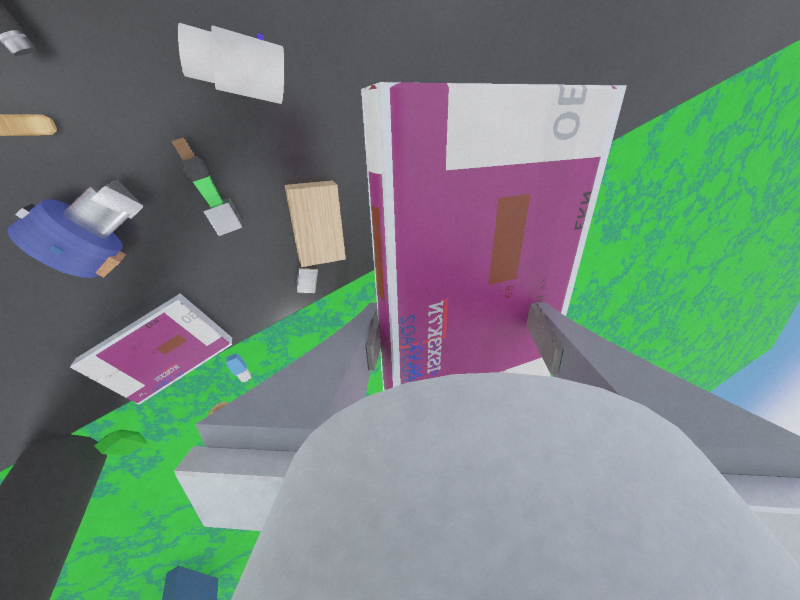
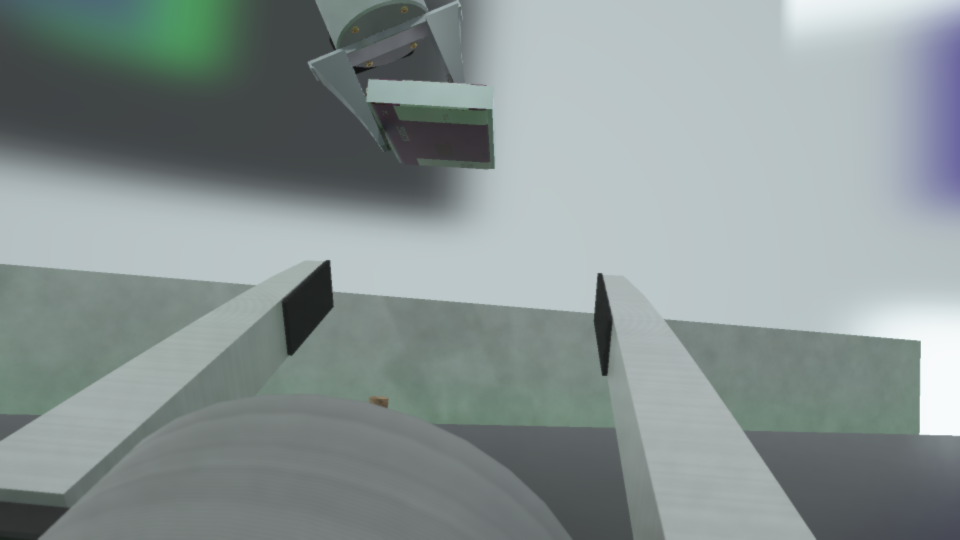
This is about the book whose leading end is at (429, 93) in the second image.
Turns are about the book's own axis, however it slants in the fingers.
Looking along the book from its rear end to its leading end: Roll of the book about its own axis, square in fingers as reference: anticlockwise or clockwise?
Anticlockwise

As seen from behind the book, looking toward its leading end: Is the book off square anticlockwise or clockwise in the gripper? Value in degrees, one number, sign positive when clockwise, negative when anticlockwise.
-28
